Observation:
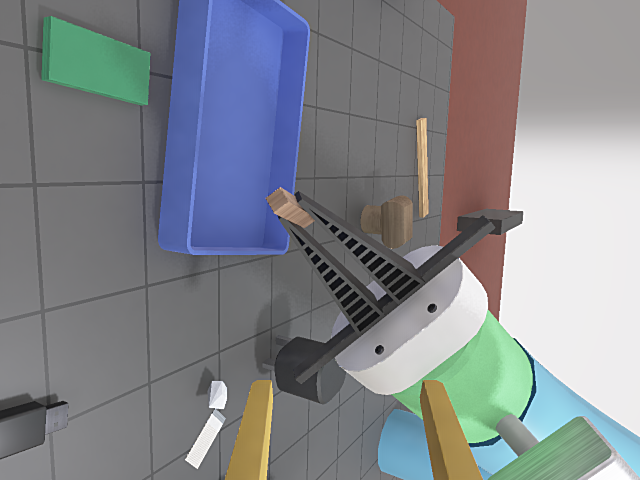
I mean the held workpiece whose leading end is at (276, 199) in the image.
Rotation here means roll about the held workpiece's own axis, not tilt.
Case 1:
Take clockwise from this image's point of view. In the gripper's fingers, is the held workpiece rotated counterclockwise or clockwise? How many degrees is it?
clockwise, 6 degrees
